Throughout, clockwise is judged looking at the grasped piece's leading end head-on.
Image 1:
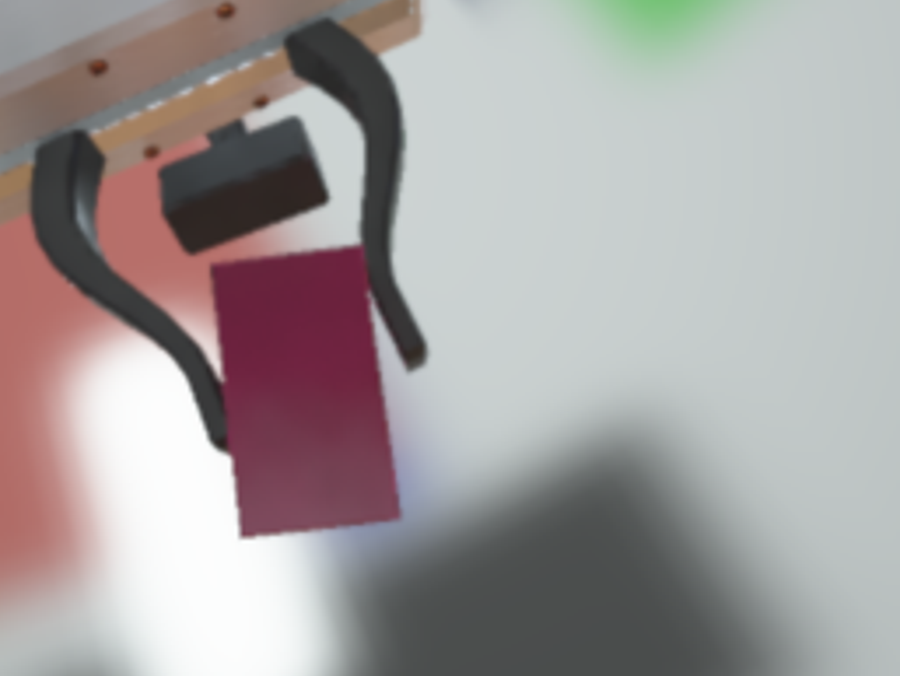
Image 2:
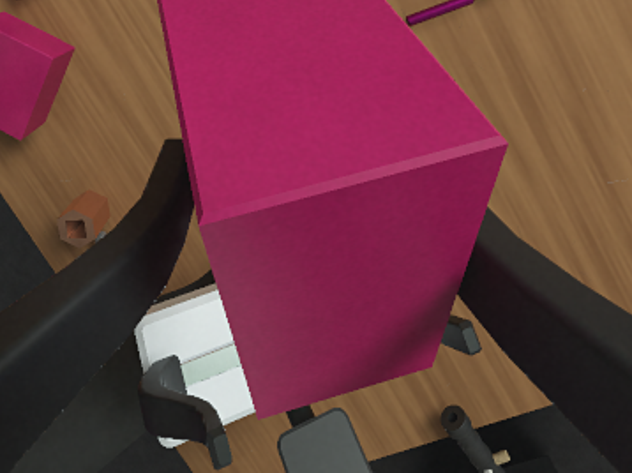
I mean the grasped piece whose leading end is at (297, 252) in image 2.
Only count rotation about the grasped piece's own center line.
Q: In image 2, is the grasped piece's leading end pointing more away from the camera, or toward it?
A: away
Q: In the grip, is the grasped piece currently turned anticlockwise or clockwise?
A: clockwise
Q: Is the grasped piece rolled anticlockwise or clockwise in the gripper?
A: clockwise
